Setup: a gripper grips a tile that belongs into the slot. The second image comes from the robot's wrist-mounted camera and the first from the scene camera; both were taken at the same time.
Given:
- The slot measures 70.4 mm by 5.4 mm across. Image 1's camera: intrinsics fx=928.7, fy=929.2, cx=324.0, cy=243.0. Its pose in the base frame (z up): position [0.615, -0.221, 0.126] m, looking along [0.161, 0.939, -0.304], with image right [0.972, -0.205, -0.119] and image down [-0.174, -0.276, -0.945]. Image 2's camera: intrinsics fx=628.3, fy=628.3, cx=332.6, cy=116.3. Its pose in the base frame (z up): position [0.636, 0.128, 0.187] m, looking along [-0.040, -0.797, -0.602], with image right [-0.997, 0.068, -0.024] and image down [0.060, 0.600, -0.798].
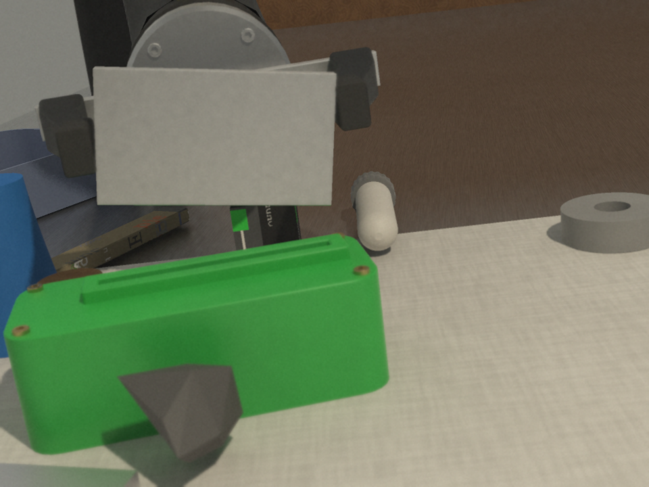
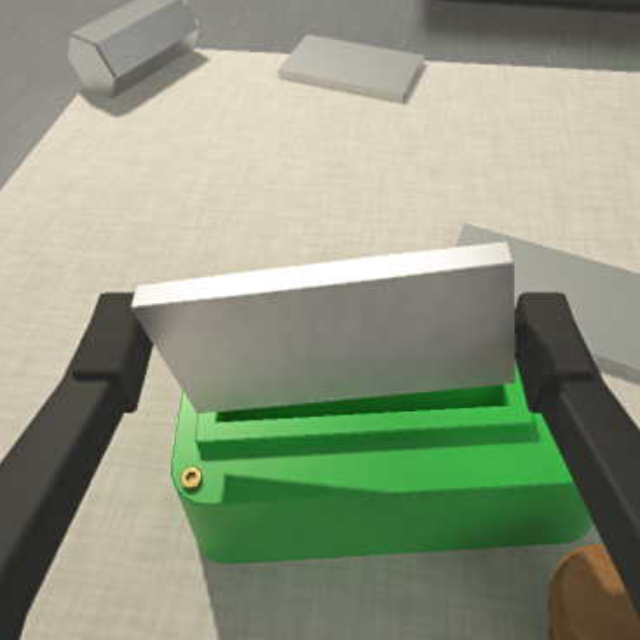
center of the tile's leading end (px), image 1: (216, 203)
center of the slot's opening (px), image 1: (215, 261)
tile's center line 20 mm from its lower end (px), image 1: (216, 138)
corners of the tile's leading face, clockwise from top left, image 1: (98, 201), (328, 201), (331, 205), (97, 205)
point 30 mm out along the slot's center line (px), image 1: (200, 165)
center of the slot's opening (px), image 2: (362, 402)
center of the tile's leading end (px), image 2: (351, 388)
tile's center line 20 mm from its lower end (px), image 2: (335, 336)
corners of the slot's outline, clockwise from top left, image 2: (218, 399), (503, 383), (509, 404), (216, 421)
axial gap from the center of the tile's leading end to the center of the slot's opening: 16.3 mm
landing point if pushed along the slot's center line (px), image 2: (352, 425)
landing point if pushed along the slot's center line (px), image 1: (224, 254)

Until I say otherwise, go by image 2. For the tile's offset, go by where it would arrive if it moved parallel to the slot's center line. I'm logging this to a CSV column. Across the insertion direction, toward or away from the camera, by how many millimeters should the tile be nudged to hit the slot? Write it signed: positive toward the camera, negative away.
-5.8

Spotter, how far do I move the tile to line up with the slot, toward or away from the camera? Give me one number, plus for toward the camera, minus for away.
-5.8 mm

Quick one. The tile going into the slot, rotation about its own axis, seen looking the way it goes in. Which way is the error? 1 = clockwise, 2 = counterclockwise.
1

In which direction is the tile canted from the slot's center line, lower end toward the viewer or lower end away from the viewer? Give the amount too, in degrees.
1° away

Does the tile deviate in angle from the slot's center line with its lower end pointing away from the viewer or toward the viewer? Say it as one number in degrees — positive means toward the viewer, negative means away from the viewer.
-1

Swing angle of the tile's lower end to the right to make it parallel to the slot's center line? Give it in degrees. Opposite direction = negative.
-9

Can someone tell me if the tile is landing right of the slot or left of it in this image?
It's landing left of it.

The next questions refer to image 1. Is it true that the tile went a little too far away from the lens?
Yes
